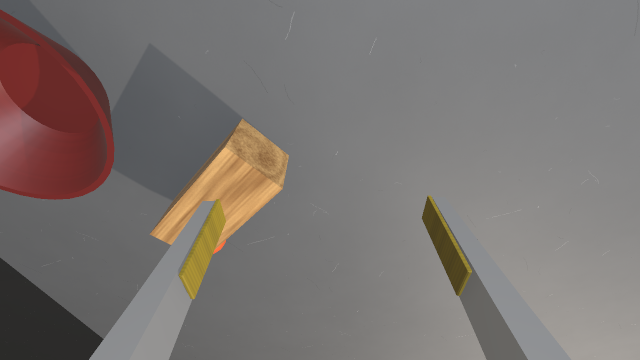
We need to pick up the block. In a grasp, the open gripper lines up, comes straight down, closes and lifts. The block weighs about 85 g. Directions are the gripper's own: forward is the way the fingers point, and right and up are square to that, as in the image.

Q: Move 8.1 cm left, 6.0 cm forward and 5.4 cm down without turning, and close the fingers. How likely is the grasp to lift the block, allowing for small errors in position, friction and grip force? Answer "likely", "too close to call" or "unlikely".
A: likely

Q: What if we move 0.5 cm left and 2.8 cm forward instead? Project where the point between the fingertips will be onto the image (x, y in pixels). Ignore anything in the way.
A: (314, 173)

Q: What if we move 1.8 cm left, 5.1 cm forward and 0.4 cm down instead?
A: (293, 160)

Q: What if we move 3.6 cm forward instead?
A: (322, 165)

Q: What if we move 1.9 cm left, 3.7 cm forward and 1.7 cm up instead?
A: (285, 138)

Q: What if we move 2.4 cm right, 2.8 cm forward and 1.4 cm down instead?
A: (366, 194)

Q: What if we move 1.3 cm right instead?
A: (352, 208)

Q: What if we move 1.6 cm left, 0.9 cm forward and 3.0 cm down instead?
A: (294, 239)
